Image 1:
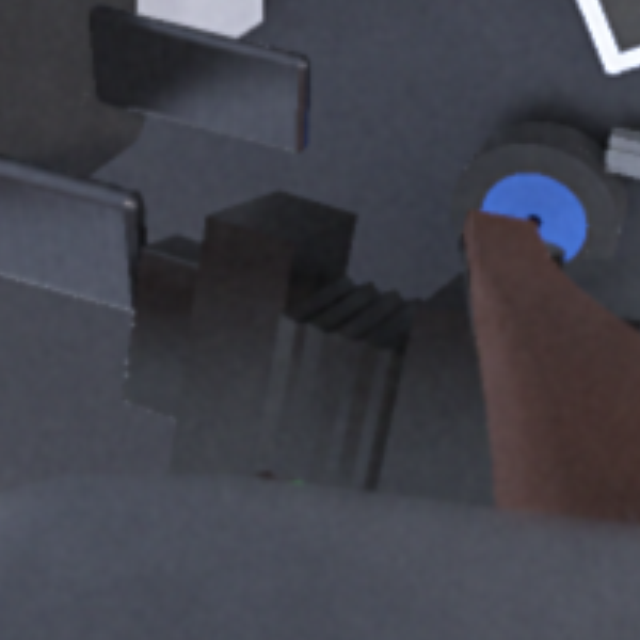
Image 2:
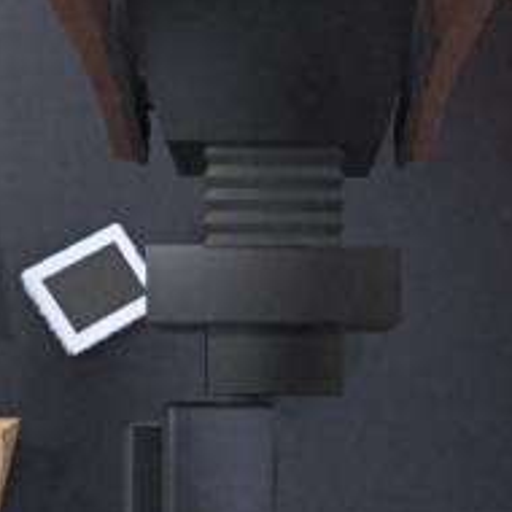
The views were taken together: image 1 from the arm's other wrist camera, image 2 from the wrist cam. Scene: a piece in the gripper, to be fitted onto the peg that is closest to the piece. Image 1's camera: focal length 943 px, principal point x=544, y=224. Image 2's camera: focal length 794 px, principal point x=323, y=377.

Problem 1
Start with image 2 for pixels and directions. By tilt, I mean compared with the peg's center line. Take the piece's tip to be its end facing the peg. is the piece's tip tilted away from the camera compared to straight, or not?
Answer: yes
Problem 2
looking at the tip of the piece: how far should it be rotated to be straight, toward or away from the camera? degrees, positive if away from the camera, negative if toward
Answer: -4°
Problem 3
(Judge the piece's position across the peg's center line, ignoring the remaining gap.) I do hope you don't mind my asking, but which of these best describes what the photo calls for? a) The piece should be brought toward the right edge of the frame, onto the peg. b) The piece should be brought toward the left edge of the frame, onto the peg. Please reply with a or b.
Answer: b
